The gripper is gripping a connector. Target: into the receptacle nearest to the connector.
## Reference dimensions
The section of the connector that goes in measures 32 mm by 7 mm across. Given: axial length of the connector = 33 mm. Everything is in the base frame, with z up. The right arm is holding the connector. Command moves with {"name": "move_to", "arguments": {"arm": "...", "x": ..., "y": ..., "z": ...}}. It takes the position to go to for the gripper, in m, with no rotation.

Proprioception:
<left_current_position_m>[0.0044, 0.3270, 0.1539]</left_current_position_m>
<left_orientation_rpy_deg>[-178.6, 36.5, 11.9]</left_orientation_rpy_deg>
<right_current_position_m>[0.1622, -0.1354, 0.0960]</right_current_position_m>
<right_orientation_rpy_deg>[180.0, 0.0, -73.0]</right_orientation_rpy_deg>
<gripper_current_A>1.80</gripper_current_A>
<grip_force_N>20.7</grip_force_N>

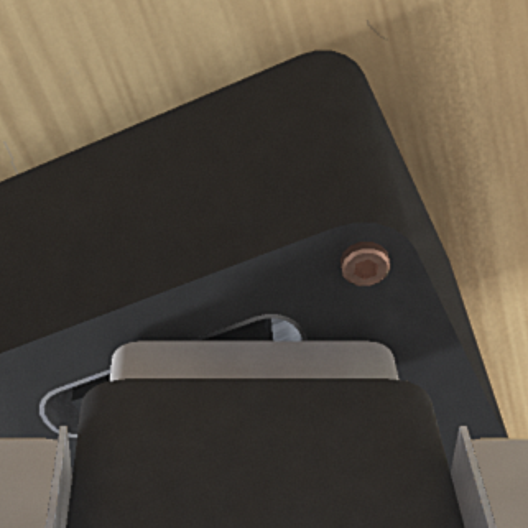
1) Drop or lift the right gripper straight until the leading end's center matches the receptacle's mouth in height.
{"name": "move_to", "arguments": {"arm": "right", "x": 0.1622, "y": -0.1354, "z": 0.0947}}
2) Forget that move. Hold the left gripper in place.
{"name": "move_to", "arguments": {"arm": "left", "x": 0.0044, "y": 0.3270, "z": 0.1539}}
